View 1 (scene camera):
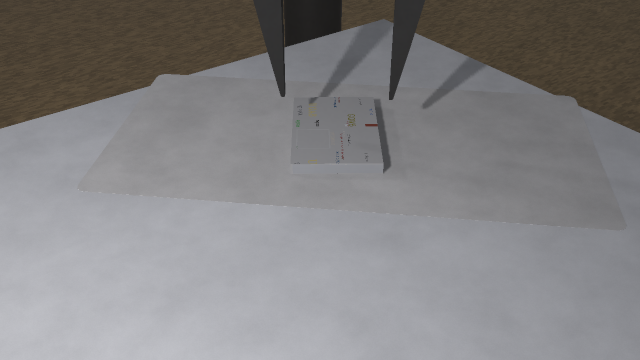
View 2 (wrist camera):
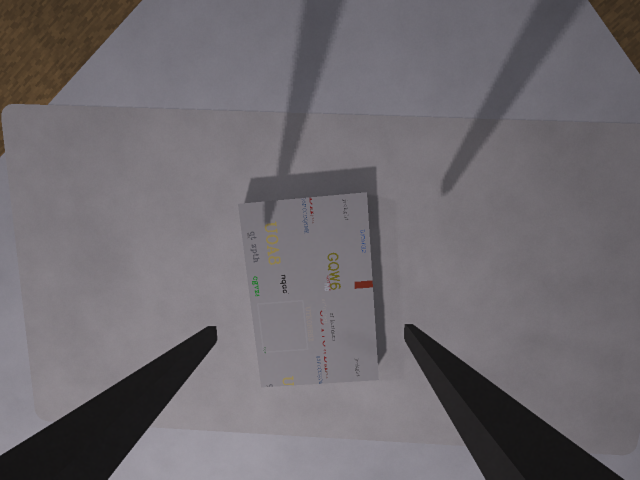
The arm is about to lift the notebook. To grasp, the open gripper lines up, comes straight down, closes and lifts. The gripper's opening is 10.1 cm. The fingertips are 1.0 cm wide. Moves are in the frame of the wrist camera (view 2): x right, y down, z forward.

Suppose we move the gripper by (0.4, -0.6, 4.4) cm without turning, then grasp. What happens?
It's held firmly, and lifts cleanly.
